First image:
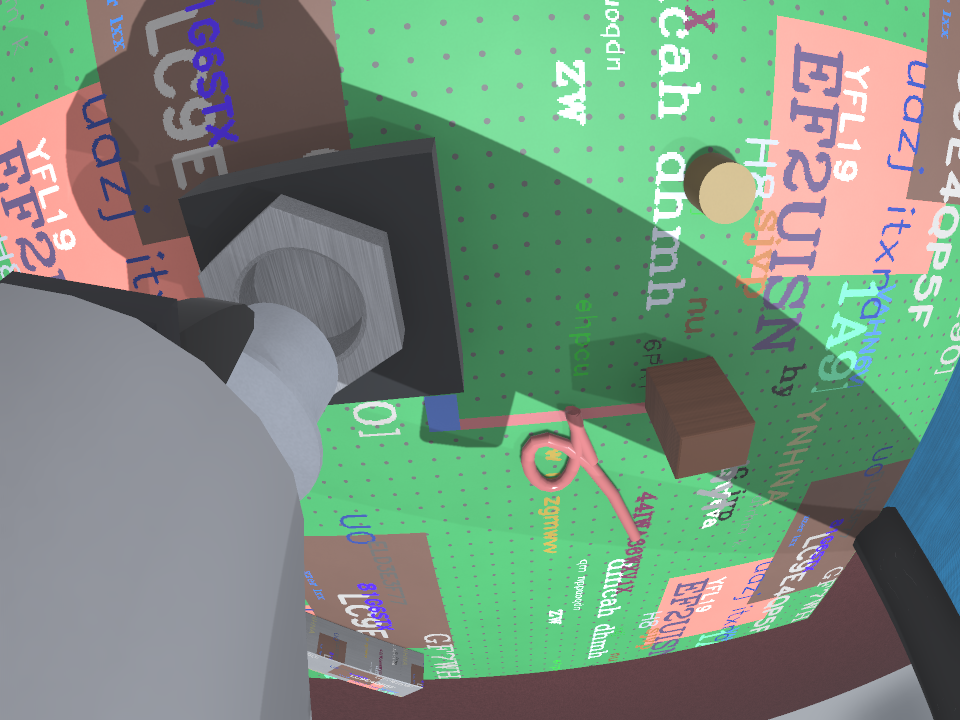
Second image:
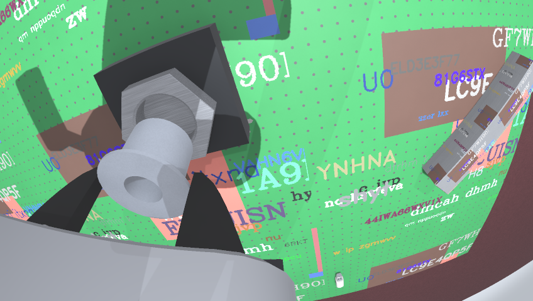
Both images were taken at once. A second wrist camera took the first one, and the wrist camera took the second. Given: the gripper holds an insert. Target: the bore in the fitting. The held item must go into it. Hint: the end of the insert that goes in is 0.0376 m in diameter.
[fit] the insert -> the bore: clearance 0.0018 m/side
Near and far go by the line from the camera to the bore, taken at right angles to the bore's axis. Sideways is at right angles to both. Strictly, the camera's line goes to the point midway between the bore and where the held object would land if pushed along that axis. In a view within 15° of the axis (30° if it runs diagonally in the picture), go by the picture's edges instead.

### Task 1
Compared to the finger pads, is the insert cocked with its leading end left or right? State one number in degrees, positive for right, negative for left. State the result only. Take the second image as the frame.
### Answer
3

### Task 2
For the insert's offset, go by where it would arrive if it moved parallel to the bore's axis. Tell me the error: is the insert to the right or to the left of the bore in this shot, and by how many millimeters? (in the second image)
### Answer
To the right, 4.4 millimeters

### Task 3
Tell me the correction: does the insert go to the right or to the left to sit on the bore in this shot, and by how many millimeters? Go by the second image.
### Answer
To the left, 4.4 millimeters

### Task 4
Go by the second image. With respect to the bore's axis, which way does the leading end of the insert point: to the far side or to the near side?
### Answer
Near side
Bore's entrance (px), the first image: [297, 312]
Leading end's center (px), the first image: [277, 362]
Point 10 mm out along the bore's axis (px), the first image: [289, 329]
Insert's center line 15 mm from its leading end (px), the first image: [254, 391]
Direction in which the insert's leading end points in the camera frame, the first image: [0.10, -0.49, 0.87]
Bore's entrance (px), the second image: [163, 125]
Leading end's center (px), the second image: [161, 144]
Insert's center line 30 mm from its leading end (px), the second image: [145, 184]
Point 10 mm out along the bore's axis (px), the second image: [159, 133]
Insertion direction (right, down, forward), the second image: [-0.04, -0.56, 0.83]
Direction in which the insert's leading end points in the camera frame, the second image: [0.01, -0.68, 0.74]
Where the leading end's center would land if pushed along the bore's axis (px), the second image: [170, 126]
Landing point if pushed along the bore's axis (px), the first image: [294, 325]
